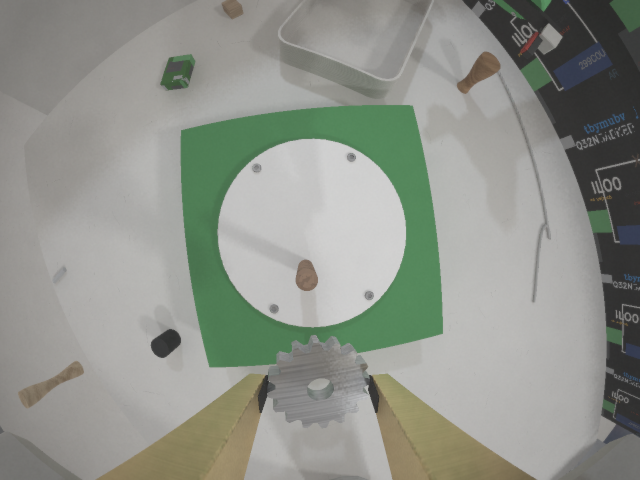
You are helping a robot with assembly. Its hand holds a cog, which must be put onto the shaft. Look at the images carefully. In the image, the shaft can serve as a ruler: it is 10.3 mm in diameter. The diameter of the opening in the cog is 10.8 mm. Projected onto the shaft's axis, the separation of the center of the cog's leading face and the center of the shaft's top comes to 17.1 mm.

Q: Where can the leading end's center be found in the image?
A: (317, 379)
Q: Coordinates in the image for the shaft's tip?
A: (306, 280)
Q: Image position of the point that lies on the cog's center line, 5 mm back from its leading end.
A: (319, 385)
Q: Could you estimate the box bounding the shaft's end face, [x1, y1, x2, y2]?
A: [299, 273, 314, 287]
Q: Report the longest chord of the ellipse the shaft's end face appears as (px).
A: 15 px
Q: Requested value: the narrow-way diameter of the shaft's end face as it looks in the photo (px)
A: 14 px
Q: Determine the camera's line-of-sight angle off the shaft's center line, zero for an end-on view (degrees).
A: 9°
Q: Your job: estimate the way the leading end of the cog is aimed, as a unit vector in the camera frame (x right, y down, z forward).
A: [-0.15, 0.00, 0.99]
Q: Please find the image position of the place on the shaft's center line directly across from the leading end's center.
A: (307, 287)
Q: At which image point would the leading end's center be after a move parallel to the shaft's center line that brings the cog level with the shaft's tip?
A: (315, 362)
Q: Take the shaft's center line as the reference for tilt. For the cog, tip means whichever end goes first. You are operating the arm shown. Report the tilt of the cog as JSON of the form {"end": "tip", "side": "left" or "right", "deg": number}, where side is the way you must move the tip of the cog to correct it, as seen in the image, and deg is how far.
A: {"end": "tip", "side": "right", "deg": 5}
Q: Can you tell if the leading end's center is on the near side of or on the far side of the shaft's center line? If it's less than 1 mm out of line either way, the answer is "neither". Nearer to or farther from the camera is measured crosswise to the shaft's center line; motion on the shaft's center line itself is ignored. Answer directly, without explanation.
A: far side
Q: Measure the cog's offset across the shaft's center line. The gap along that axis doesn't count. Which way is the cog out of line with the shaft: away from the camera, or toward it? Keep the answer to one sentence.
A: It is out of line away from the camera.
